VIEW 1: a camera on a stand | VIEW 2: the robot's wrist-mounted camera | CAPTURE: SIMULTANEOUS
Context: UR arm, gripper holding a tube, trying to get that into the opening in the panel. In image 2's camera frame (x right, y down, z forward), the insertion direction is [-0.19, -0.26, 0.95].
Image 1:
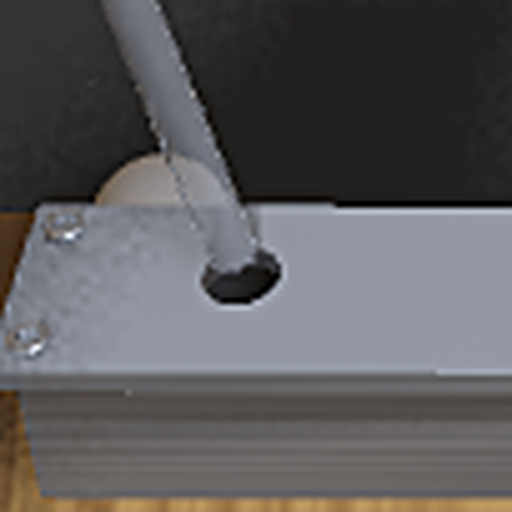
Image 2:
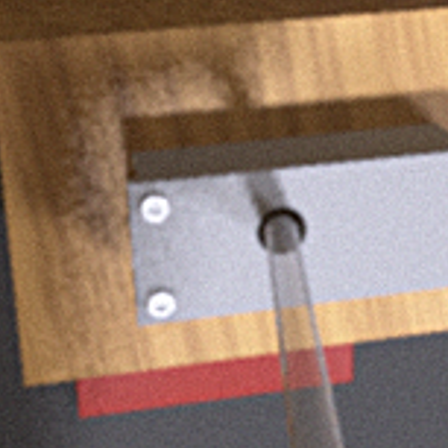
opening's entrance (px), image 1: (241, 276)
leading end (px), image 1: (233, 254)
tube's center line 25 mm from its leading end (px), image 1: (184, 135)
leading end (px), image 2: (281, 232)
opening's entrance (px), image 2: (281, 230)
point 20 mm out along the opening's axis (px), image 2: (304, 265)
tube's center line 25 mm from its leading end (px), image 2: (288, 278)
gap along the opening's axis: 3.5 mm
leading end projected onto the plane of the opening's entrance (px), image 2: (277, 226)
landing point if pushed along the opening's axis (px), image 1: (236, 270)
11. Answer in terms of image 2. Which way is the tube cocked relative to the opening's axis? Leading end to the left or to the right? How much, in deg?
10° right
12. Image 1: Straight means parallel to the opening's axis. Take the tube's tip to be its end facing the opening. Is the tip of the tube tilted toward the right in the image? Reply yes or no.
yes
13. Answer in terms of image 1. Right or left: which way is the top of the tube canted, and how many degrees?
Left, 10 degrees
